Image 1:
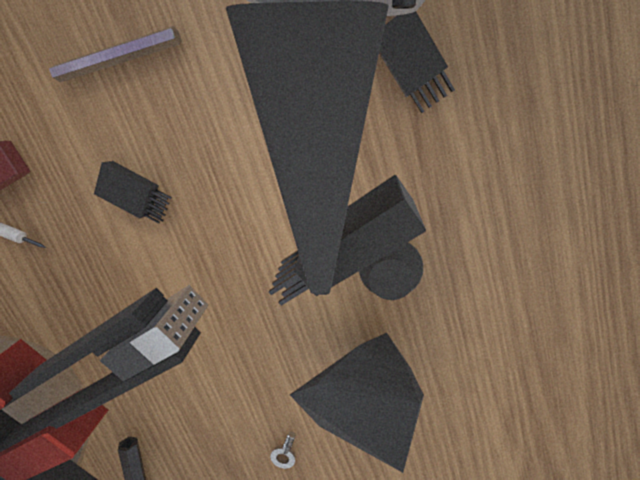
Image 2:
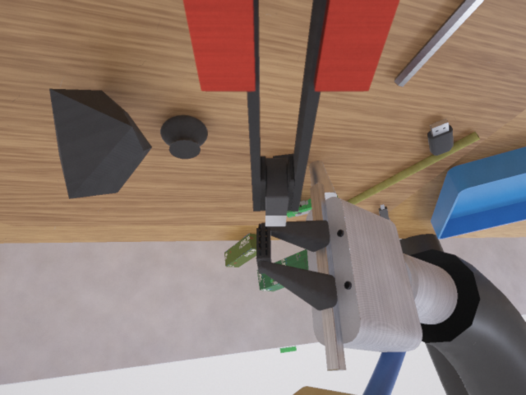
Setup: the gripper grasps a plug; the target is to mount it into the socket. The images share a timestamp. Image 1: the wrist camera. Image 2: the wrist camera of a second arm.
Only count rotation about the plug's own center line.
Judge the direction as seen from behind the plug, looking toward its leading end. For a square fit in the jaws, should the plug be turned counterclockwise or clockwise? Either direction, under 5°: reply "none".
none
